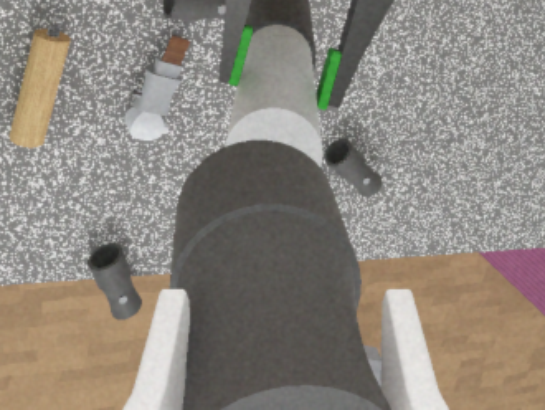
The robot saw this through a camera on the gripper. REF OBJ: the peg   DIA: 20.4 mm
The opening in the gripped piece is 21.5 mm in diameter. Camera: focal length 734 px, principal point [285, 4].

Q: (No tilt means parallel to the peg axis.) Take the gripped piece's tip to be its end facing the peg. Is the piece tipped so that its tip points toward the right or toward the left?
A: Its tip points toward the left.
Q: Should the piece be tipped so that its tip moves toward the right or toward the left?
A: Its tip should move toward the right.
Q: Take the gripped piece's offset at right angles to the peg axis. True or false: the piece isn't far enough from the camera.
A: True
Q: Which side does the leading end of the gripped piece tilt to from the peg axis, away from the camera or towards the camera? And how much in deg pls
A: 0°
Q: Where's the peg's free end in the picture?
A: [273, 154]
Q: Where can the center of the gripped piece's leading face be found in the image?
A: [256, 213]
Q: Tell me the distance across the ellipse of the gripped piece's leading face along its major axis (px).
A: 160
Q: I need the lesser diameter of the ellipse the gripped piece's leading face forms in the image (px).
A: 143
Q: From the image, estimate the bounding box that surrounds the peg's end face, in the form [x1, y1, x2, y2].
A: [224, 108, 322, 199]
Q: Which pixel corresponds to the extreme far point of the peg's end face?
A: [270, 199]
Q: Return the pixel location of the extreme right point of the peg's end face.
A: [322, 157]
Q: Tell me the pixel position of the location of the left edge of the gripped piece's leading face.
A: [175, 213]
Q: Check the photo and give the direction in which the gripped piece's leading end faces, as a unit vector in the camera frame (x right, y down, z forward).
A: [-0.10, -0.23, 0.97]
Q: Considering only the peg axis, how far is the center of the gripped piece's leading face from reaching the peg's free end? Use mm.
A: 27.8 mm
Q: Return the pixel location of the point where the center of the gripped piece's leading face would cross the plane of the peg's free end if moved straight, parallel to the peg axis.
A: [261, 145]
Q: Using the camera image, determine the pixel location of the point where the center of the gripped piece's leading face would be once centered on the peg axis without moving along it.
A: [270, 224]
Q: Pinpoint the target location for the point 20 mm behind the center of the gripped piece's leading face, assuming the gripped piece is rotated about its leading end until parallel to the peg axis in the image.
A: [250, 284]
